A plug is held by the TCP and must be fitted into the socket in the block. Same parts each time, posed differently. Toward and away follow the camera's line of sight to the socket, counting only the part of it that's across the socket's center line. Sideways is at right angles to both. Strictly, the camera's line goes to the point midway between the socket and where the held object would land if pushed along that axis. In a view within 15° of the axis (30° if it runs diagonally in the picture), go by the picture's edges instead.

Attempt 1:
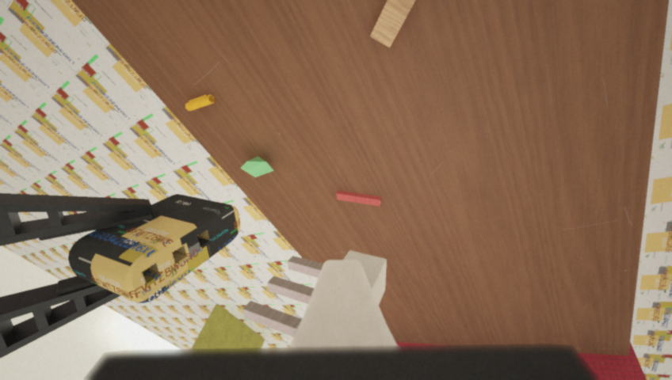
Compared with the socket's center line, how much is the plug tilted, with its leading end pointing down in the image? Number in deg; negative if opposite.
0

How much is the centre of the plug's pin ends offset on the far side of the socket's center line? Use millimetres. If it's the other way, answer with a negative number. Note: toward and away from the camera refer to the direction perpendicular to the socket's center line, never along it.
0.0

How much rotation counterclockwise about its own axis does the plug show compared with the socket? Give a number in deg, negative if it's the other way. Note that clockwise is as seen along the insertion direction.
0

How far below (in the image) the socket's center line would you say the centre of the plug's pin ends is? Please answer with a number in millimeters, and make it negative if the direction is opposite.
0.0

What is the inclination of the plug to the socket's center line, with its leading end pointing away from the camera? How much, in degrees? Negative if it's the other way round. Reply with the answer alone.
0
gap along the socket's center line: 42.2 mm

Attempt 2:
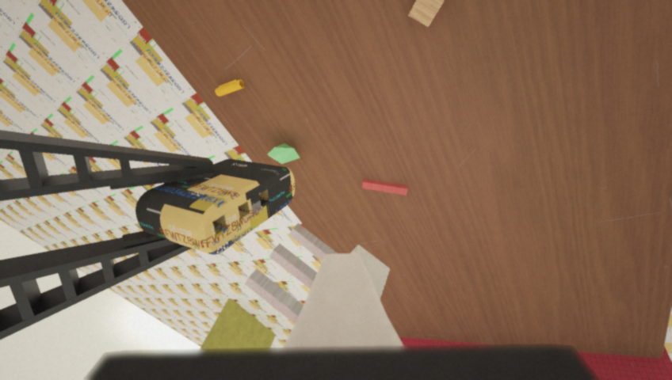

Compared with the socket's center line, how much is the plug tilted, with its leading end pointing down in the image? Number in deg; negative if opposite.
-22

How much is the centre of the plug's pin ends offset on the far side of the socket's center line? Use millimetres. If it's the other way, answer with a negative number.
-12.6

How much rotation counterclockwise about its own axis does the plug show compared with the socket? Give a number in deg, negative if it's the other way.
0

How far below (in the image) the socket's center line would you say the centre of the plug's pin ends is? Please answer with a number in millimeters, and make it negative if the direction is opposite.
10.1

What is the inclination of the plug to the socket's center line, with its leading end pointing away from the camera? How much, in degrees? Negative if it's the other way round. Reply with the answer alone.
-27
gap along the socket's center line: 25.9 mm

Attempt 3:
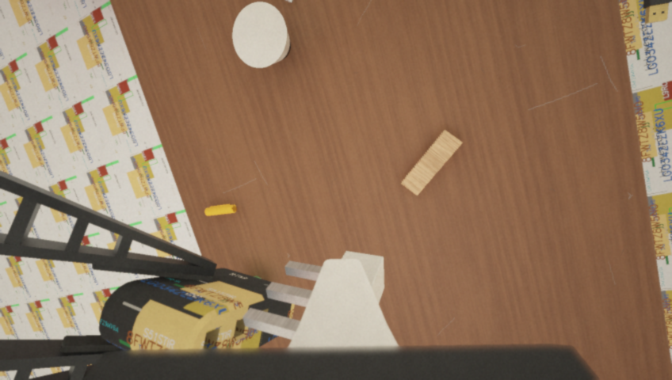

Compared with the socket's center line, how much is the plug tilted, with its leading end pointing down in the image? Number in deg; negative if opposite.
4

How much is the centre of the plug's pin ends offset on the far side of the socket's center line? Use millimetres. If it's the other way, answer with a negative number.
1.7

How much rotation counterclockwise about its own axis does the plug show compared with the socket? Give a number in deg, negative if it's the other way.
31

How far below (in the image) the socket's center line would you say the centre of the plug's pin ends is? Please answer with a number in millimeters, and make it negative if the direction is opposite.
-13.3
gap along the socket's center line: 3.4 mm
